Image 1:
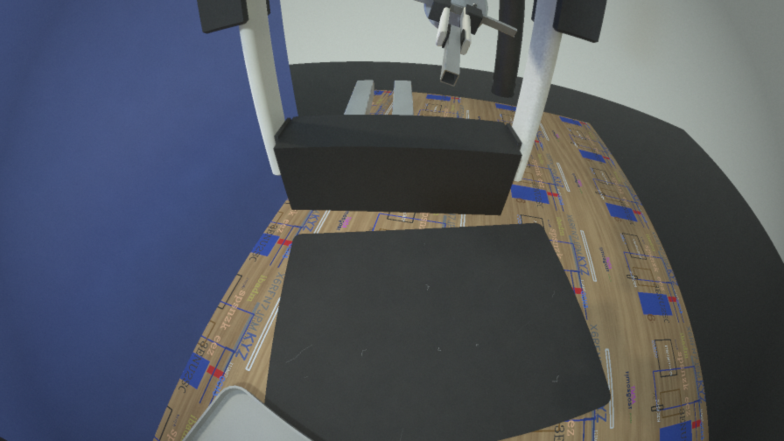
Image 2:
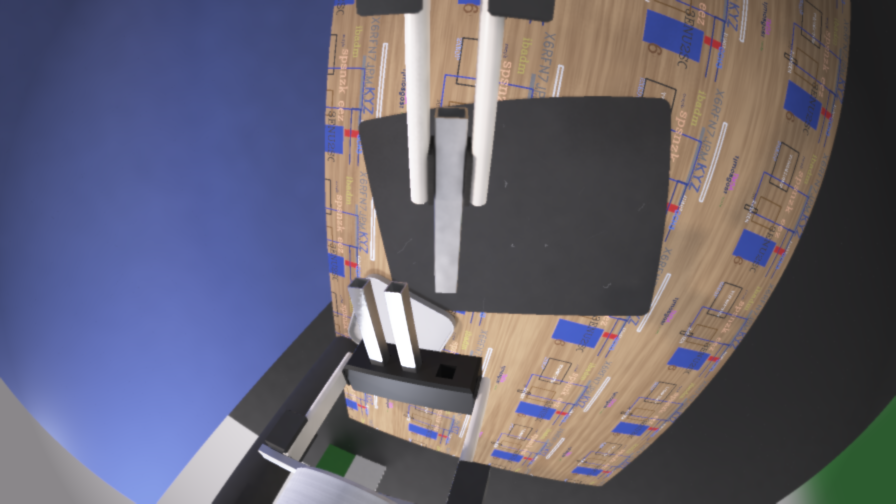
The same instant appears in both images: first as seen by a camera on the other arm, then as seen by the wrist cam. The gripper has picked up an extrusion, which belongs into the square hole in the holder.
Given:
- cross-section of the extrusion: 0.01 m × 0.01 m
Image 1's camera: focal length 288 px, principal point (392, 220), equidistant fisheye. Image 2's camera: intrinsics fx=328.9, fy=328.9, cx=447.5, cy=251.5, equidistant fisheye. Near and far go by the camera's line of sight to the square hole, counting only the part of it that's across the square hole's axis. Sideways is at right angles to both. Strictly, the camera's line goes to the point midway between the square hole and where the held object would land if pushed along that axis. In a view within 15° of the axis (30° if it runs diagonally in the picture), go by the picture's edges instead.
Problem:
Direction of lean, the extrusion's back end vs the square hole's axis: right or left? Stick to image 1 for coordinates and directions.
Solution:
right
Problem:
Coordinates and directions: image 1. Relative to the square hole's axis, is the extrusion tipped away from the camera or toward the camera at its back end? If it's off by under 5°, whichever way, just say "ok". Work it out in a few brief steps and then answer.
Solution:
Tip at (449, 78)
50 mm back along its center line: (452, 45)
If it were straight, that would be at (440, 58)
The difference has a component of 9.0 px toward the camera
At about 1.21 px/mm, that's 9.0 / 1.21 = 7.4 mm
Its back end leans asin(7.4 / 50) = 9° that way, so its tip points away from the camera
Answer: toward
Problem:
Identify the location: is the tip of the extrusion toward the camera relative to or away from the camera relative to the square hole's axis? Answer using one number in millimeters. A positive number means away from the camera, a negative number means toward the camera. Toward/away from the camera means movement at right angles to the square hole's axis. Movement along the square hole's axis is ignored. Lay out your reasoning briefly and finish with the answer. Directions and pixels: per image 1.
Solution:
Image 1: tip at (449, 78), square hole at (454, 141)
Image 2: tip at (446, 284), square hole at (446, 371)
Let g be the gap along the axis, d the offset away from image 1's camera, and s the offset to the right in image 1
s ≈ 8.6 mm
In image 1 it looks 39.9 mm out along the axis: 0.54 g - 0.84 d + 0.05 s = 39.9
In image 2 it looks 39.6 mm out along the axis: 0.64 g + 0.54 d - 0.54 s = 39.6
Solving: g = 70.5 mm, d = -1.7 mm
Answer: -1.7
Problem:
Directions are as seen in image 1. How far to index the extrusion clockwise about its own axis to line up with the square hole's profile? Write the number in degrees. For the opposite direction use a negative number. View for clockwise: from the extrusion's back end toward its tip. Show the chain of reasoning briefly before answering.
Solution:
Across its tip, its midline runs from (442, 75) to (457, 80)
Matched to the square hole, that would run from (441, 77) to (457, 79)
So it's rolled about 13° counterclockwise
Answer: 13
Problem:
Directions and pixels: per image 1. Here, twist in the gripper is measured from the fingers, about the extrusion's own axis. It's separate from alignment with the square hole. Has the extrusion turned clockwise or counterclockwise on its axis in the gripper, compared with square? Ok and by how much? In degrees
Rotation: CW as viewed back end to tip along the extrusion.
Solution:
0°
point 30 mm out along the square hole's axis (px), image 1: (445, 111)
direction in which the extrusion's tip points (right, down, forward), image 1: [-0.19, 0.86, -0.48]
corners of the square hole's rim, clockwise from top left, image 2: (440, 363), (457, 366), (452, 379), (435, 376)
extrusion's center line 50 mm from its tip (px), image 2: (448, 195)
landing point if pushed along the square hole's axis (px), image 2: (455, 379)
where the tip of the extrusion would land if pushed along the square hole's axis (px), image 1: (472, 131)
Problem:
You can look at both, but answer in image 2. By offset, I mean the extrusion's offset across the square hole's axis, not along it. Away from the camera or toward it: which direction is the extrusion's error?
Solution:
Toward the camera.
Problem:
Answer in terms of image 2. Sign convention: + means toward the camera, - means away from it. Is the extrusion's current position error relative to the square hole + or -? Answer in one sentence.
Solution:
The error is +.
